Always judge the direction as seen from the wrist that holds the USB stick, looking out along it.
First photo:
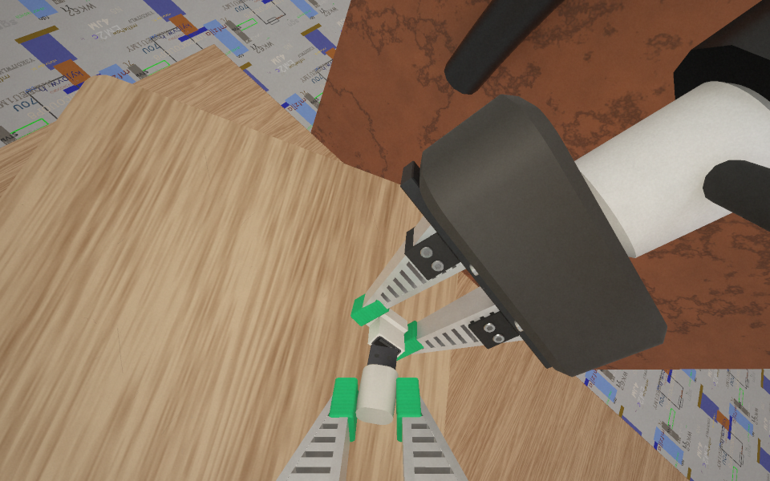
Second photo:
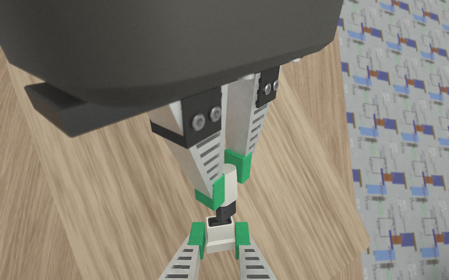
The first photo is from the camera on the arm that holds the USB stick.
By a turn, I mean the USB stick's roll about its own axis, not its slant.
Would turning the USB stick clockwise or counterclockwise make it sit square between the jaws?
Counterclockwise
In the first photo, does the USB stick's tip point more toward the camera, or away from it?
Away
